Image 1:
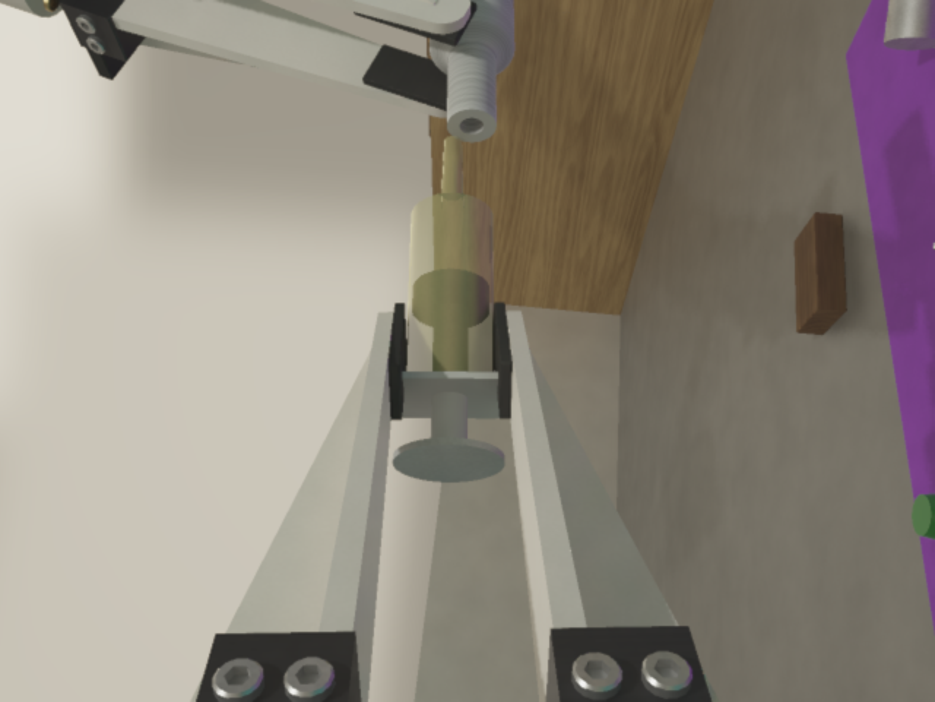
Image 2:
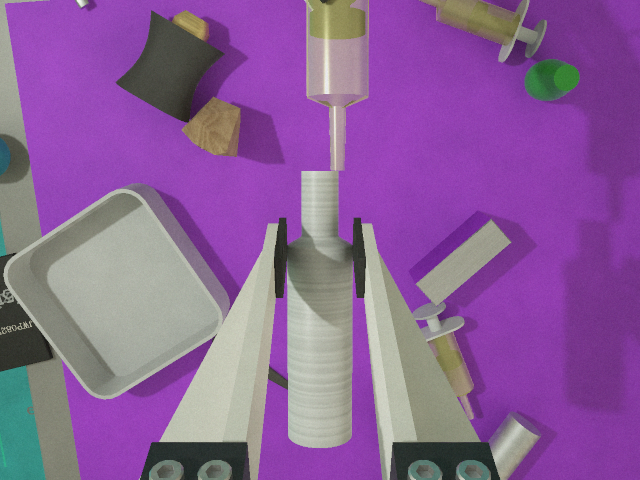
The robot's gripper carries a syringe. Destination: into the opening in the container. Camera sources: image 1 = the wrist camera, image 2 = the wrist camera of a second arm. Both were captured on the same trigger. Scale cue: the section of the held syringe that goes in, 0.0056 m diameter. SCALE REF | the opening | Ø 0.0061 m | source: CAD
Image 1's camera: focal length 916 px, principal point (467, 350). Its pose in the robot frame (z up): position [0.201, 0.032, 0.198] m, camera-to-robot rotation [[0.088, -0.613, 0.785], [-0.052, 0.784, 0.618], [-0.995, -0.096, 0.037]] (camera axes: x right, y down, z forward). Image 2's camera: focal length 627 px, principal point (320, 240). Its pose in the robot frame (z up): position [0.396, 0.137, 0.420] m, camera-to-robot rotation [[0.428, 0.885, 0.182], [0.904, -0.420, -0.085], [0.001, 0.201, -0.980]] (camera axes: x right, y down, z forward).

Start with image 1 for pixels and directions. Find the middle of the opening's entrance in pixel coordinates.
(471, 126)
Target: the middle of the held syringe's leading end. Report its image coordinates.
(453, 141)
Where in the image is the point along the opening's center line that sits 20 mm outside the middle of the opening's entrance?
(471, 192)
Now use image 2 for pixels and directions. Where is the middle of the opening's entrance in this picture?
(320, 170)
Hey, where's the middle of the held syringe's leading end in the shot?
(337, 170)
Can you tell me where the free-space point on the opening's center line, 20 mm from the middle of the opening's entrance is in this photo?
(320, 109)
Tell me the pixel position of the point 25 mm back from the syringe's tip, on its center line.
(337, 92)
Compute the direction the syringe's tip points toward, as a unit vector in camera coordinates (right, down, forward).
[0.00, 0.99, 0.10]
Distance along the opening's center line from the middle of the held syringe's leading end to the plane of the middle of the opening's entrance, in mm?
0.2 mm
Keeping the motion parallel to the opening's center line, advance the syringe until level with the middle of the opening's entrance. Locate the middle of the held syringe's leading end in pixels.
(337, 170)
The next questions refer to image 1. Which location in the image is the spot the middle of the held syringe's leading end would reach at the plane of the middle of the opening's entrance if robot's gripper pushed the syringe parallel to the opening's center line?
(453, 141)
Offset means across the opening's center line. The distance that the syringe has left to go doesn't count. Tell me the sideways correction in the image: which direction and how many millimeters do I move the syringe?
Right, 4.6 mm
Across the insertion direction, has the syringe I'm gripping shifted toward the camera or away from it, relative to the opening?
It has shifted away from the camera.
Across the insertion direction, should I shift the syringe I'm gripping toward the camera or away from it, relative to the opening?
I should shift it toward the camera.
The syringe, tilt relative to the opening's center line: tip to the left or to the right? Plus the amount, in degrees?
0°
